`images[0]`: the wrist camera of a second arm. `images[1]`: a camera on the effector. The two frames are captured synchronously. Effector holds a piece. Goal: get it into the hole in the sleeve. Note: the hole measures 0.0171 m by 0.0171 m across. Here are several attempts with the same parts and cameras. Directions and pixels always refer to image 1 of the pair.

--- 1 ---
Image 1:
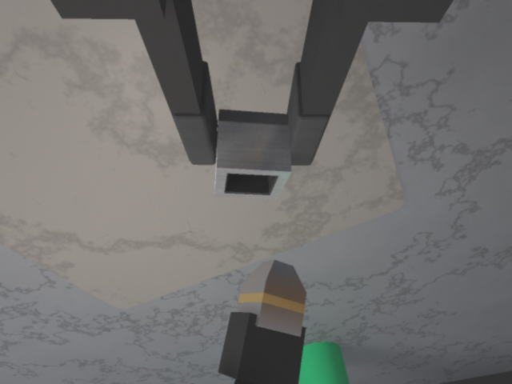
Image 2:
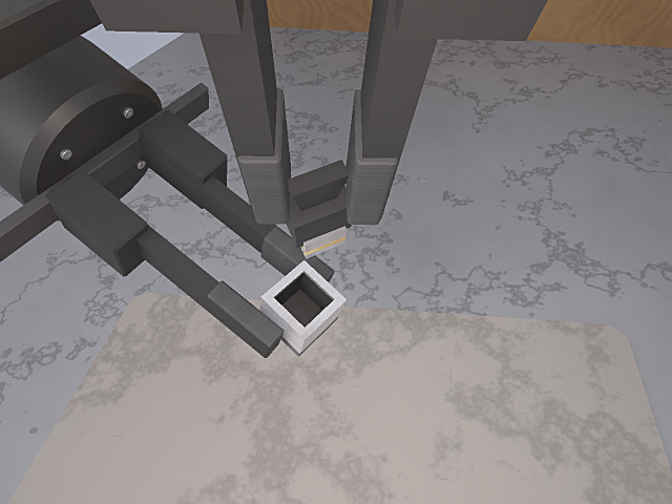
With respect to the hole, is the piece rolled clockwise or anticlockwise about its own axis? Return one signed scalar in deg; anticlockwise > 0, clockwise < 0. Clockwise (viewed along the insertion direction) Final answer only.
-22
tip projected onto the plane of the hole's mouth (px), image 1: [275, 178]

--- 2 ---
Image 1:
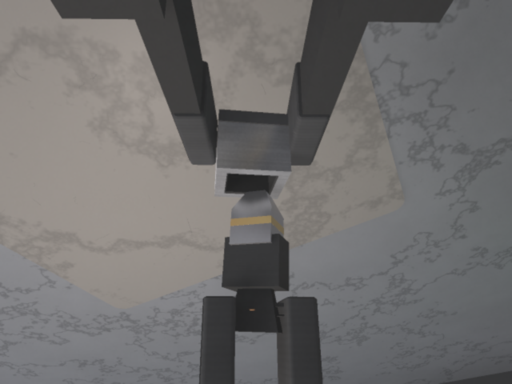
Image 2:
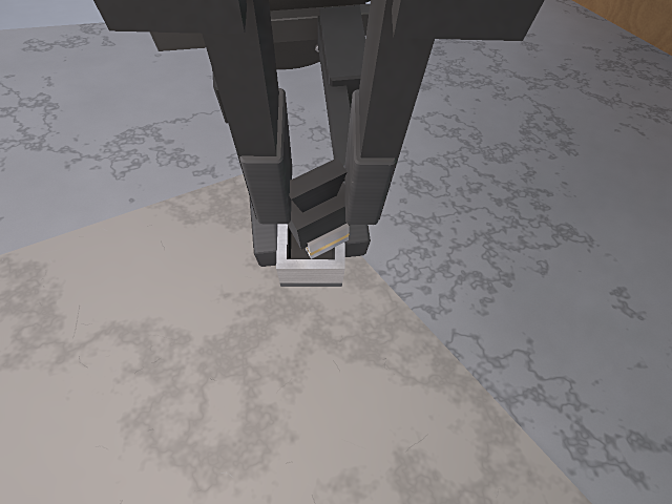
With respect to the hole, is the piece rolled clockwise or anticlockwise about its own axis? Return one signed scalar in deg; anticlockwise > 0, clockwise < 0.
28
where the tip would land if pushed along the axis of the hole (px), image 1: [259, 188]

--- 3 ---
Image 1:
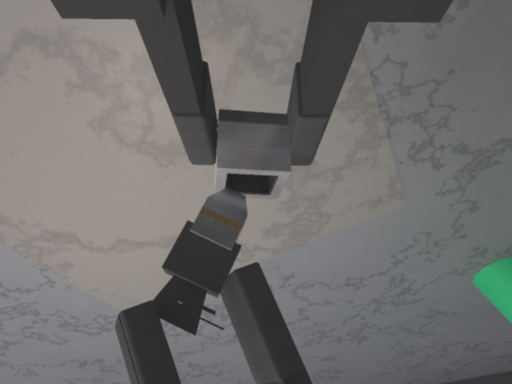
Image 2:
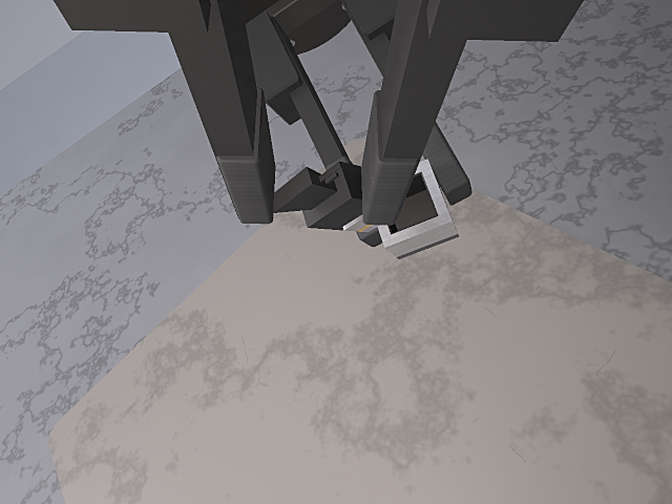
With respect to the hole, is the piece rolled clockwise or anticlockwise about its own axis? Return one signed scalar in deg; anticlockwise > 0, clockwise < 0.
0
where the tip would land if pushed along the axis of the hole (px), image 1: [235, 184]
